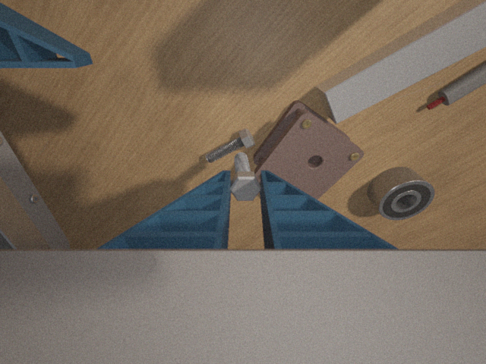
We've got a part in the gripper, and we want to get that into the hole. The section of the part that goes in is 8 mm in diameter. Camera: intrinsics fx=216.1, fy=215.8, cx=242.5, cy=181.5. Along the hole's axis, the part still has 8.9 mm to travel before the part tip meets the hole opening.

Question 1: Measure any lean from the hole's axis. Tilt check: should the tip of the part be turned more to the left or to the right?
right
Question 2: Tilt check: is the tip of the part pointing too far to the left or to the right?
left
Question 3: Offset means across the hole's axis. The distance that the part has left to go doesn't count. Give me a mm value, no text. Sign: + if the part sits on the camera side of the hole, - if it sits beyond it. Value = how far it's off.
22.9
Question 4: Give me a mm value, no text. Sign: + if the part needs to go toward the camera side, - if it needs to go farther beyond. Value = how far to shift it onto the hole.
-22.9
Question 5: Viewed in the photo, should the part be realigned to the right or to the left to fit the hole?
Right
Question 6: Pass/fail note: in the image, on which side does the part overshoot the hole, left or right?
Left
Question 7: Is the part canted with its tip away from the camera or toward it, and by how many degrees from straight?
Tip away from the camera, 4.4°
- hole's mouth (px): [315, 162]
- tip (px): [240, 158]
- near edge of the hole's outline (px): [314, 156]
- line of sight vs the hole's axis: 34.5°
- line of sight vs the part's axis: 22.9°
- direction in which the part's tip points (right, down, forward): [-0.07, -0.48, 0.87]
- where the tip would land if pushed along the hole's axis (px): [240, 151]
